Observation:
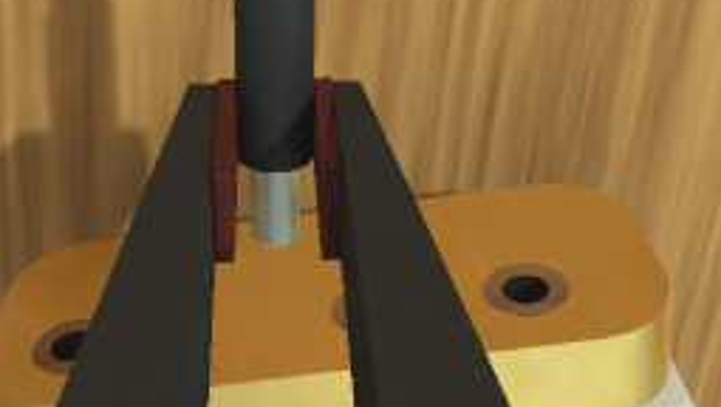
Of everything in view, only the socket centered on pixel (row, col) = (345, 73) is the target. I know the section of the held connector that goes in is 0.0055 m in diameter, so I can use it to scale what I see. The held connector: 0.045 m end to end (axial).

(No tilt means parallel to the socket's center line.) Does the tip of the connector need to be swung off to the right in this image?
Yes.

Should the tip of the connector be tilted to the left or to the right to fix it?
The tip should be tilted to the right.

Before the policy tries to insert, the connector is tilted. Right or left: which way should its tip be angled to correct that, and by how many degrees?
Right, 8 degrees

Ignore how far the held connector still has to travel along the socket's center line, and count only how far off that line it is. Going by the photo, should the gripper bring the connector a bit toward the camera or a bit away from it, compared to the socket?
A bit away from the camera, 8.9 mm.

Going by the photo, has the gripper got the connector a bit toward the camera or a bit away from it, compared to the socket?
A bit toward the camera, 8.9 mm.

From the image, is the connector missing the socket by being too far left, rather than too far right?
No
